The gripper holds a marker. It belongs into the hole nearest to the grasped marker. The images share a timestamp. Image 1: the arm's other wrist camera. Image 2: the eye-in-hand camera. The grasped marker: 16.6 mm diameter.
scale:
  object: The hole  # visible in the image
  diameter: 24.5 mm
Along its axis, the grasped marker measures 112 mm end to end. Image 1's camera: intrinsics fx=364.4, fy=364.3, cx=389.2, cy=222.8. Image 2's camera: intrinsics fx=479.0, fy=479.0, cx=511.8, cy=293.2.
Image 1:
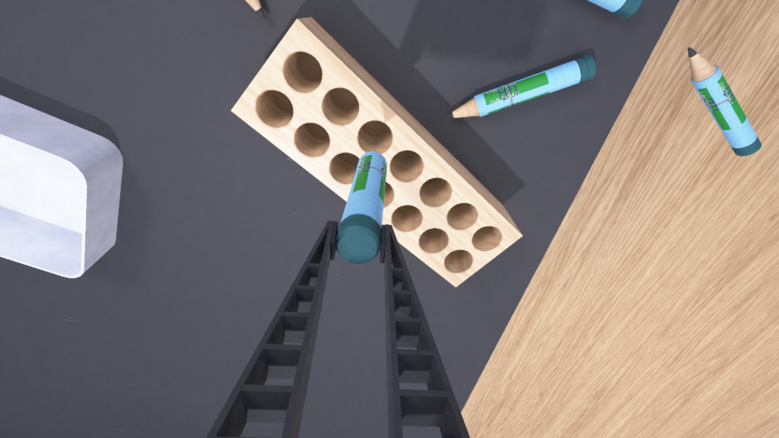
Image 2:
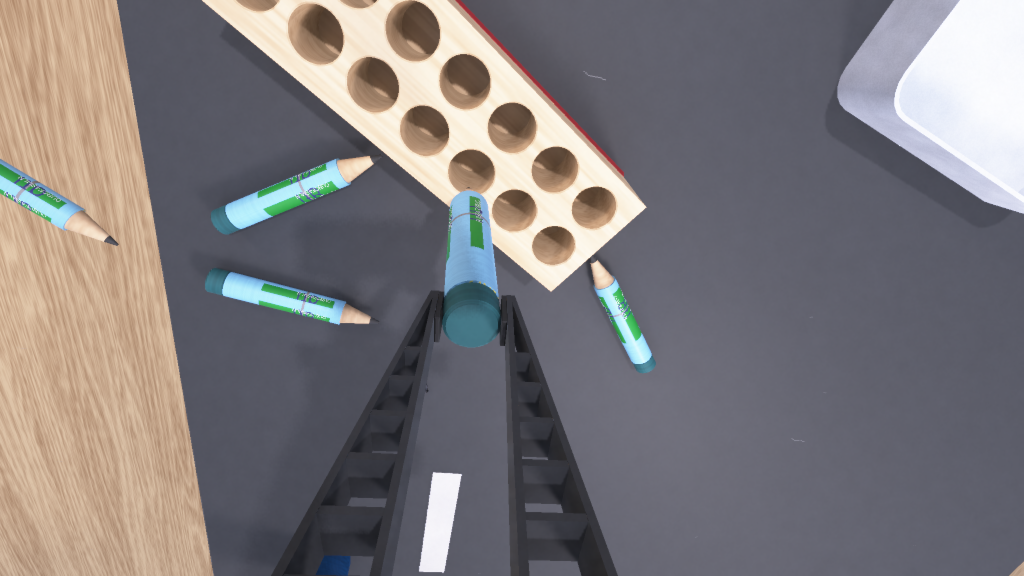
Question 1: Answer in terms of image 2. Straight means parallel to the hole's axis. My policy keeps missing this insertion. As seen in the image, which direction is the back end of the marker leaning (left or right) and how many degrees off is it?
Right, 3.4 degrees
